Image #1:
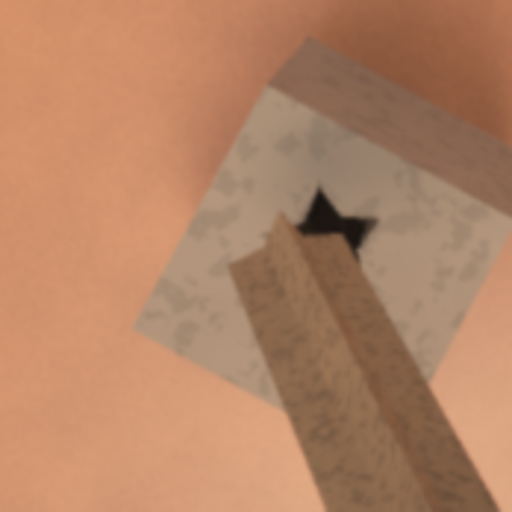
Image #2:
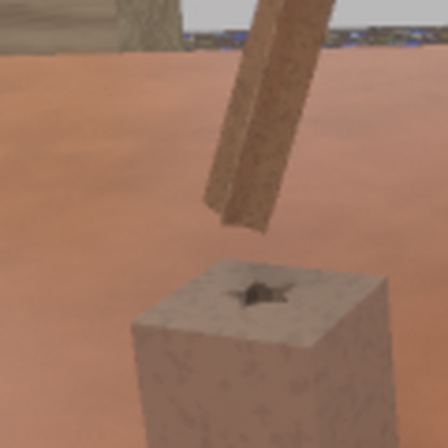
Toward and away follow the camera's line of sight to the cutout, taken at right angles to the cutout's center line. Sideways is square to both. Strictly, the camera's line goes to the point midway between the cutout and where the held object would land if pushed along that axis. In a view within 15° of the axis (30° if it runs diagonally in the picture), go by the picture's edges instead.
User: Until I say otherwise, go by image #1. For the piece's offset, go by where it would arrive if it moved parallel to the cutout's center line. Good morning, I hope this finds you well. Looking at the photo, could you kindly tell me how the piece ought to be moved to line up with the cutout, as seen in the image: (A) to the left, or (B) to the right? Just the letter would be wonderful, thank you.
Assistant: B
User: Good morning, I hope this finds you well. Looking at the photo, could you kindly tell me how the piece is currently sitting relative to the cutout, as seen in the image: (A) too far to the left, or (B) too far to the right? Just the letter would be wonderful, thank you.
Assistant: A
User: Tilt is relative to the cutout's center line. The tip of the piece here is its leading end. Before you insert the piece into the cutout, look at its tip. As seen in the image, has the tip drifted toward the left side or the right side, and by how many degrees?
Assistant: The left side, 21 degrees
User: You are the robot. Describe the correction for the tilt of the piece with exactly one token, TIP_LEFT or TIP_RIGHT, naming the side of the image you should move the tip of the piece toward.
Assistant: TIP_RIGHT
